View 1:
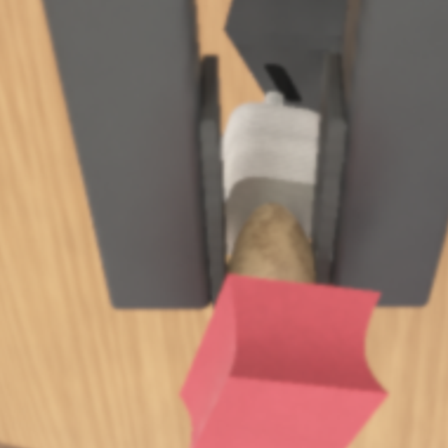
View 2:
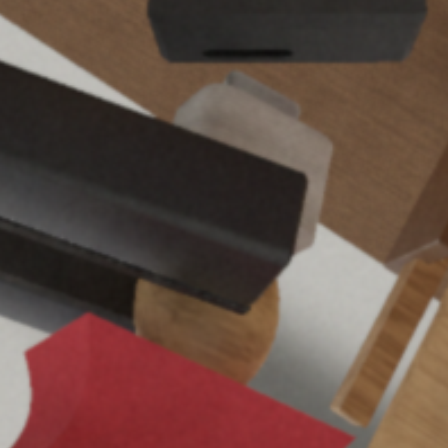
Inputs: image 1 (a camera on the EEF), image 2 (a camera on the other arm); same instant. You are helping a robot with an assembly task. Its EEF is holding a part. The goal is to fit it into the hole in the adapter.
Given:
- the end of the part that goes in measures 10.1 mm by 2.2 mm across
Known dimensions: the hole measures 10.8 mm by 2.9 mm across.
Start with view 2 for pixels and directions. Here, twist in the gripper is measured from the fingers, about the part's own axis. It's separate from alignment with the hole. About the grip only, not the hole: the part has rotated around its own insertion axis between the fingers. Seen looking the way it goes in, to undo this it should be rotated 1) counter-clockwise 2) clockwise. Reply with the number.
1
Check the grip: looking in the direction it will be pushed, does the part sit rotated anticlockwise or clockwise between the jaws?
It sits rotated clockwise between the jaws.
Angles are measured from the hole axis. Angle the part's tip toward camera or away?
toward
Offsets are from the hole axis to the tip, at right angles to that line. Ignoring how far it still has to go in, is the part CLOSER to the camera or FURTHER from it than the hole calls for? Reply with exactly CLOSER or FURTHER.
FURTHER
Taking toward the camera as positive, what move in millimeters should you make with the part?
2 mm
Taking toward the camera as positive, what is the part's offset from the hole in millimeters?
-2 mm
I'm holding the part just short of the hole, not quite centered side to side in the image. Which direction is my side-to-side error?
Rightward.
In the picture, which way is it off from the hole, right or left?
right
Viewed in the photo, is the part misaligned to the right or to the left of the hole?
Right
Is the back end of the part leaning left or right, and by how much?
Left, 13°
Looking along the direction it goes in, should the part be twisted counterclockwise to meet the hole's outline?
Yes.
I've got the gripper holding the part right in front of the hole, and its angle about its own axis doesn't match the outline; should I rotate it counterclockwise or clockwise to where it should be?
Rotate it 30° counterclockwise.
